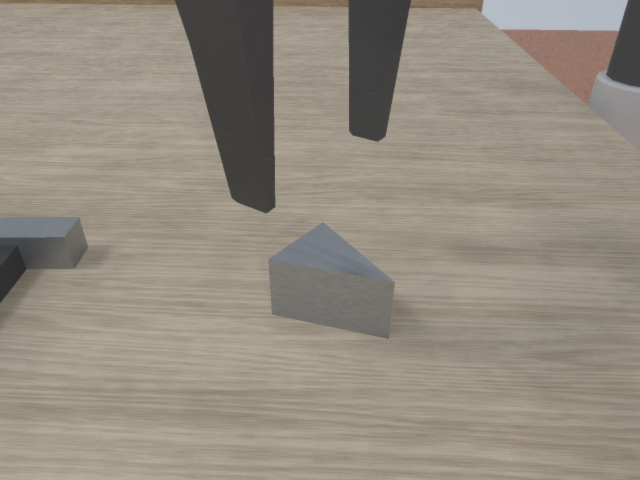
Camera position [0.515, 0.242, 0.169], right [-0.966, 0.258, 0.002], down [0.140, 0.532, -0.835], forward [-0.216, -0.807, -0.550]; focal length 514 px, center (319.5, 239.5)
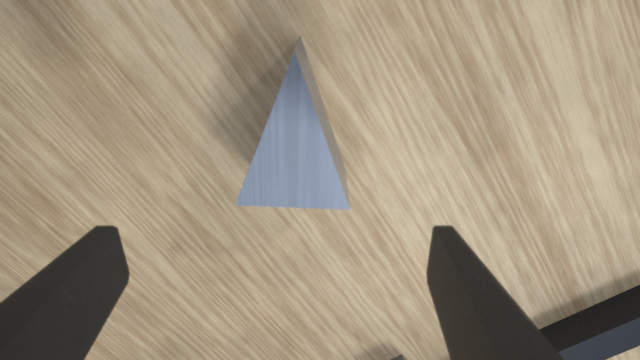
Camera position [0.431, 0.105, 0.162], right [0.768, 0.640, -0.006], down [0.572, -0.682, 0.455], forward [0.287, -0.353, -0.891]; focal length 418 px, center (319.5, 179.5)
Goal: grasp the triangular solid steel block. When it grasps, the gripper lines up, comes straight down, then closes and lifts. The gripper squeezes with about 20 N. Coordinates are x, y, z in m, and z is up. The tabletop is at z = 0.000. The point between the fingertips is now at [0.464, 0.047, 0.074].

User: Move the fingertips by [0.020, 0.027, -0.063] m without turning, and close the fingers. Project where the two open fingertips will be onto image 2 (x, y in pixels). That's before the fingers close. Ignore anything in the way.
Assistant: [274, 135] and [480, 134]

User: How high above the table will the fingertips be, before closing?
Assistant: 0.011 m

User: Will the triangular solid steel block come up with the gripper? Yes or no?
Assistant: No

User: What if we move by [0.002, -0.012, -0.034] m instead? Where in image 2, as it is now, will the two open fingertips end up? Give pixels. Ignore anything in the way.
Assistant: [154, 214] and [385, 213]
